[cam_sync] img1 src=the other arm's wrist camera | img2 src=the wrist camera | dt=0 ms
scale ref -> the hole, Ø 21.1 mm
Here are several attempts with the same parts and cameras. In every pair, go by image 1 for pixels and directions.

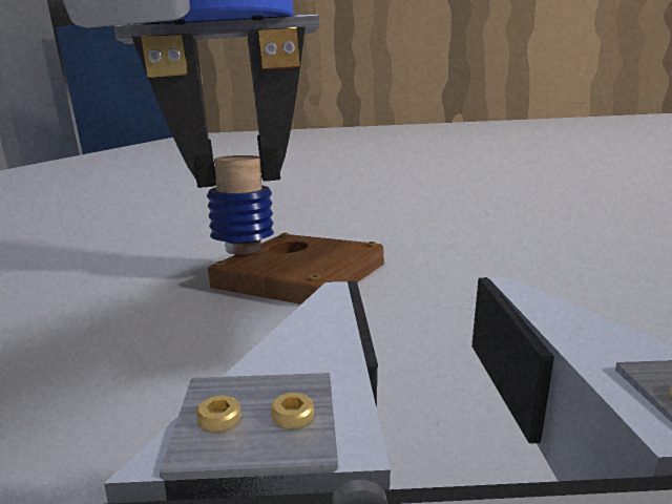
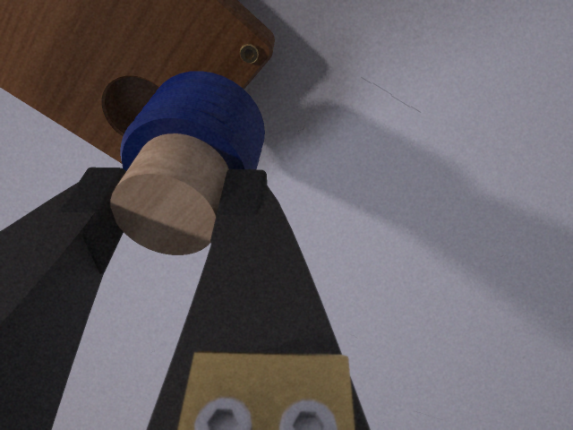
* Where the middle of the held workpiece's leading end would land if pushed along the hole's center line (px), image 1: x=243, y=252

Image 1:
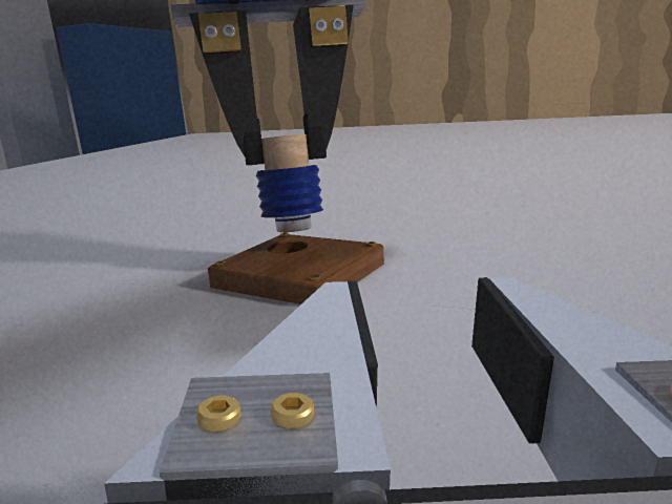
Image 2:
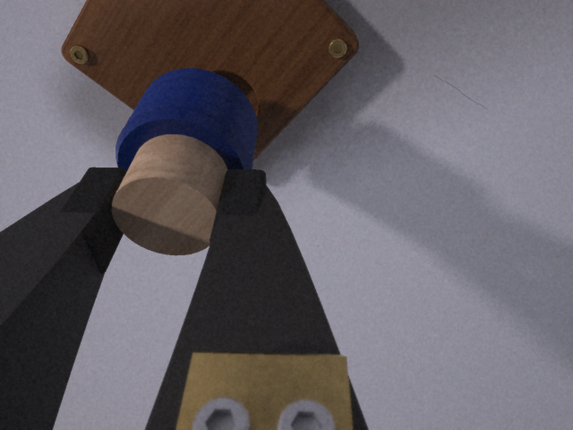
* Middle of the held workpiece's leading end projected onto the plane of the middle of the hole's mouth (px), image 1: x=295, y=247

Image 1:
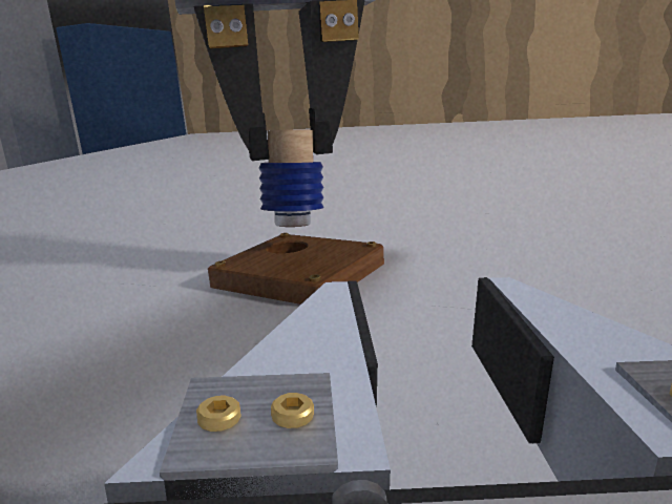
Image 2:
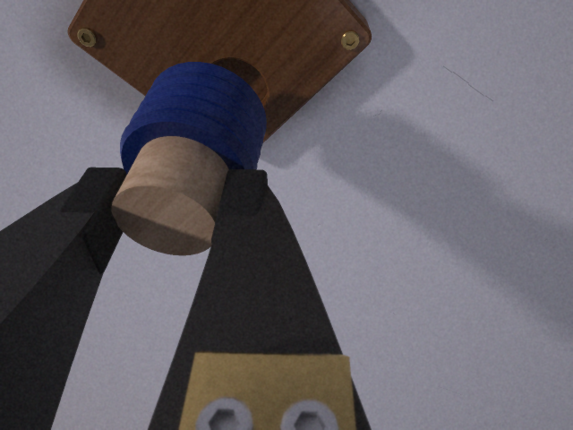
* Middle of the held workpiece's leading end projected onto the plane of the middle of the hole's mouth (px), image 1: x=295, y=247

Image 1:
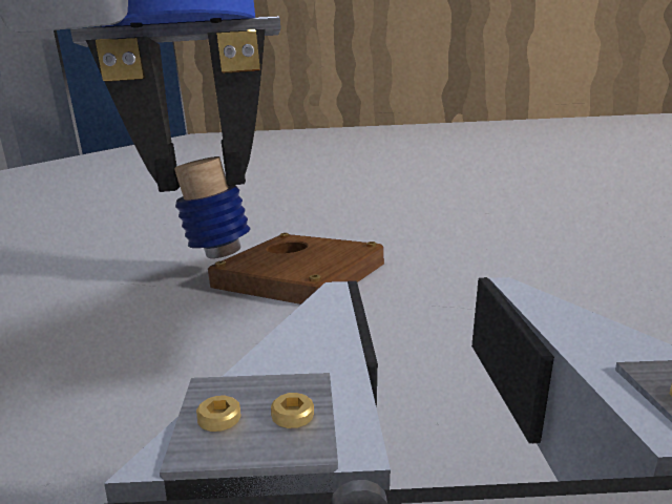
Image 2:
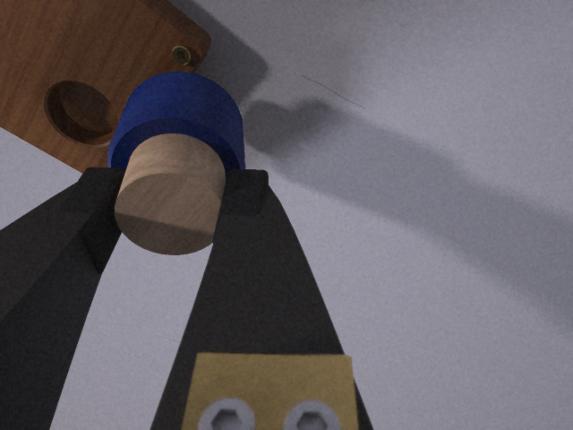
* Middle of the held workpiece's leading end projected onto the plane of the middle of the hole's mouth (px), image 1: x=224, y=254

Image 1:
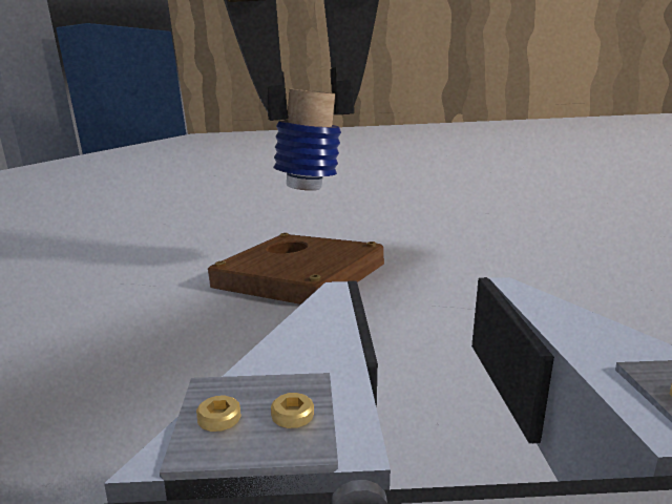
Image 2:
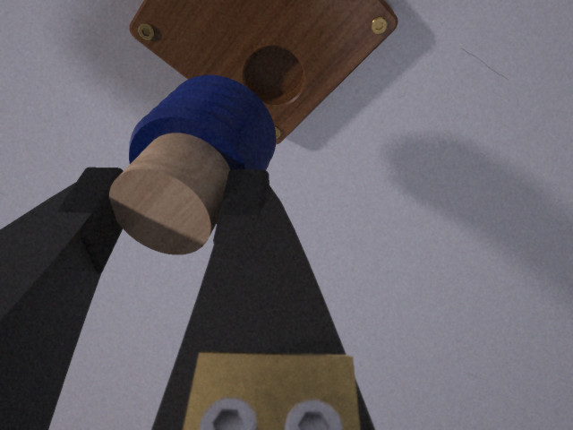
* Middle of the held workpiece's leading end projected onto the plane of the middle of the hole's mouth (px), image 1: x=308, y=244
